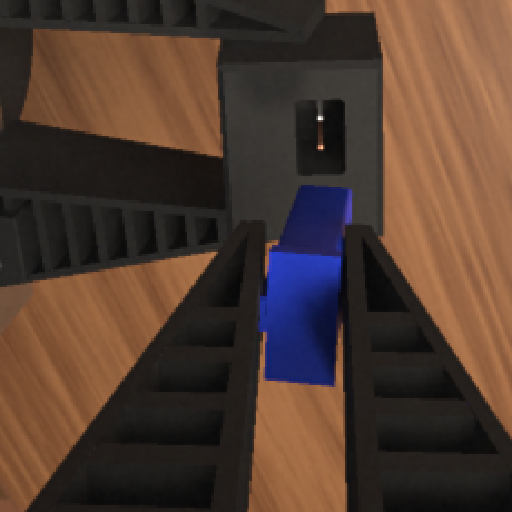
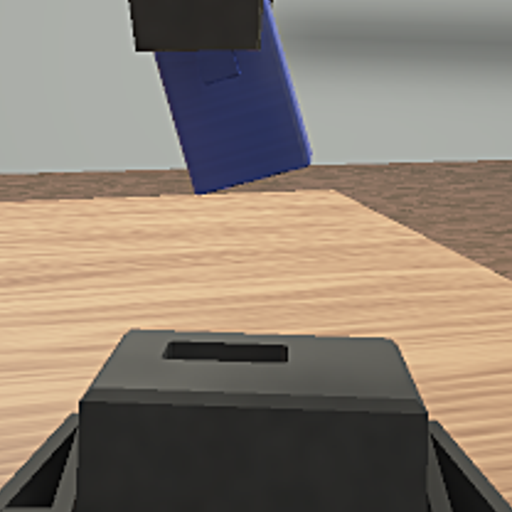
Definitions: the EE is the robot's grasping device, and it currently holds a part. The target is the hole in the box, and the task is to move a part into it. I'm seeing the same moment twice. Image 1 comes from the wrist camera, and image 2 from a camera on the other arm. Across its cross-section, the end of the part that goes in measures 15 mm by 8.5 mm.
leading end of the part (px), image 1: [323, 232]
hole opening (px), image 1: [320, 138]
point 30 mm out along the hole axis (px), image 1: [325, 249]
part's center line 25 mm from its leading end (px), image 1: [305, 304]
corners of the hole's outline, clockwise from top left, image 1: [294, 100], [345, 99], [346, 174], [296, 175]
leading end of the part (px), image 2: [255, 174]
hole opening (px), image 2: [226, 351]
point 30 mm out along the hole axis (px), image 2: [233, 112]
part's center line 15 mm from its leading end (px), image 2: [222, 61]
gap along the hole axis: 22.3 mm
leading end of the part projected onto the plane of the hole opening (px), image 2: [250, 352]
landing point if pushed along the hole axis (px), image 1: [320, 152]

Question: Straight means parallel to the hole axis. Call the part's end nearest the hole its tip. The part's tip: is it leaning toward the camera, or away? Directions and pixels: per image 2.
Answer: away

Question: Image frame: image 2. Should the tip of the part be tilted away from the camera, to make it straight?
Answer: No

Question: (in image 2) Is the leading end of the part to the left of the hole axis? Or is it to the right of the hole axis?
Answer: right

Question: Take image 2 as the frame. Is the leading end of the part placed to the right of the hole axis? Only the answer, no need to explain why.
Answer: yes
